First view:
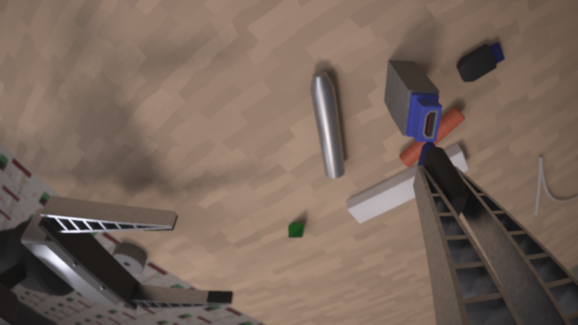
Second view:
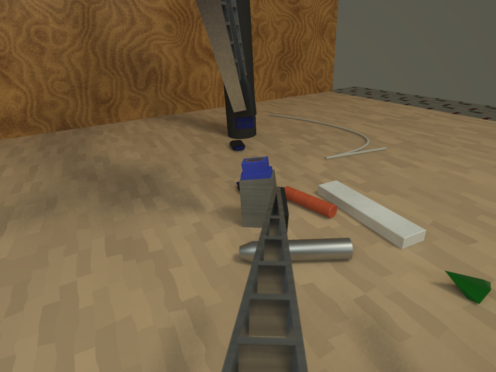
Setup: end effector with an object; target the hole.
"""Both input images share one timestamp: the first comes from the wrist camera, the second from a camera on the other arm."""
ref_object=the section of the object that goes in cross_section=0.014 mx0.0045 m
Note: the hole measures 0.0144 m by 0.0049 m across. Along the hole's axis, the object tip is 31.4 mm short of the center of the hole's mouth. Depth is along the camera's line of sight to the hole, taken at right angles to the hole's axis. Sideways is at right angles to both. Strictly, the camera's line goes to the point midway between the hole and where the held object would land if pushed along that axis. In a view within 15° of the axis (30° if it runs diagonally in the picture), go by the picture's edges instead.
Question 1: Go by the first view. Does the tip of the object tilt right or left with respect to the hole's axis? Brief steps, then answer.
Tip at (424, 155)
30 mm back along its center line: (448, 199)
If it were straight, that would be at (449, 198)
The difference has a component of 2.6 px left
At about 2.71 px/mm, that's 2.6 / 2.71 = 1.0 mm
Its tail end leans asin(1.0 / 30) = 2° that way, so its tip points right
Final answer: Right
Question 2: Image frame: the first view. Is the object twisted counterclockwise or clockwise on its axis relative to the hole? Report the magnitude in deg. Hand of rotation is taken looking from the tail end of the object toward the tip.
3° clockwise
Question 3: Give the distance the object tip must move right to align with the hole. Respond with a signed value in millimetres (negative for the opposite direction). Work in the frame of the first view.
+10.7
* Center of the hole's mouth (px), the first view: (429, 124)
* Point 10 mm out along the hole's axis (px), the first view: (436, 133)
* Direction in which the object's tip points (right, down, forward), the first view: [0.04, -0.56, 0.83]
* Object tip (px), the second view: (244, 127)
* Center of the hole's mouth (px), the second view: (254, 159)
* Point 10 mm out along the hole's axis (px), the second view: (252, 148)
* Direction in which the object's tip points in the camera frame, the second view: [0.13, 0.89, 0.43]
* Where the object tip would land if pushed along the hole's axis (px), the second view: (251, 166)
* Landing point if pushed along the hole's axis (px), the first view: (404, 123)
